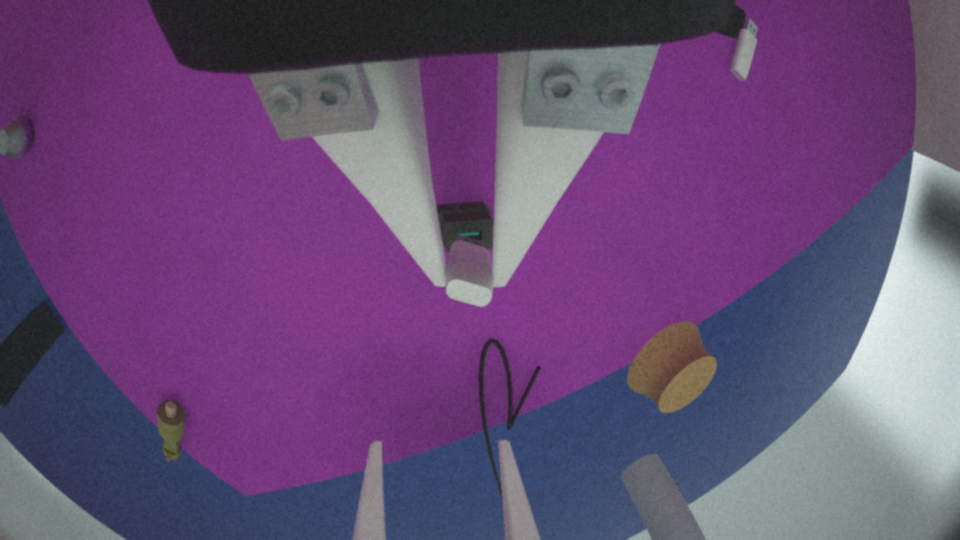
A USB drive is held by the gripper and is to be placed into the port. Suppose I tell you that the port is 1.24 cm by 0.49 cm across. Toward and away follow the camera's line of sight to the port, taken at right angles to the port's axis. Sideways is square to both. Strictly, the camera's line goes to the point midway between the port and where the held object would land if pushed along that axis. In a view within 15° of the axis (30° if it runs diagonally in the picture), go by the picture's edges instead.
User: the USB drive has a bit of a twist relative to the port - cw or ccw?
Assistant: cw
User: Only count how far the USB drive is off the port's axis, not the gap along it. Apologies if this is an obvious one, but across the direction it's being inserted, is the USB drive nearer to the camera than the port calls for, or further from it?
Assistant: nearer
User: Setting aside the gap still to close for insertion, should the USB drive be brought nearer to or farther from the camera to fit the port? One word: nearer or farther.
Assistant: farther
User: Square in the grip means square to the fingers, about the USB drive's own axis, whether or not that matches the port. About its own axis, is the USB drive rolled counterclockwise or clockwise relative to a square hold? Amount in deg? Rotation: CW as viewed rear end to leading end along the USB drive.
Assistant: Clockwise, 19°
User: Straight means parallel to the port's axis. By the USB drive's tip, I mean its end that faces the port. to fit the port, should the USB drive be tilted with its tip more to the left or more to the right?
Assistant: left
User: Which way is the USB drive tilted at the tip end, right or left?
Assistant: Right
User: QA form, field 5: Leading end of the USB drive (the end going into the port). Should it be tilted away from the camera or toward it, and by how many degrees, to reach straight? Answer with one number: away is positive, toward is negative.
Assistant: -8°
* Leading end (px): (470, 242)
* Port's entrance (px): (469, 236)
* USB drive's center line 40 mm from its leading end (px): (469, 280)
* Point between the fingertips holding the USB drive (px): (470, 281)
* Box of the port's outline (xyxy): [457, 230, 482, 242]
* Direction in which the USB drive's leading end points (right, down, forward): [-0.02, -0.42, 0.91]
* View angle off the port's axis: 25°
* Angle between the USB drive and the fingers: 53°
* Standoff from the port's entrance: 9.1 mm
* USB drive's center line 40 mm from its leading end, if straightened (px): (491, 284)
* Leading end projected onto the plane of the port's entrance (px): (466, 235)
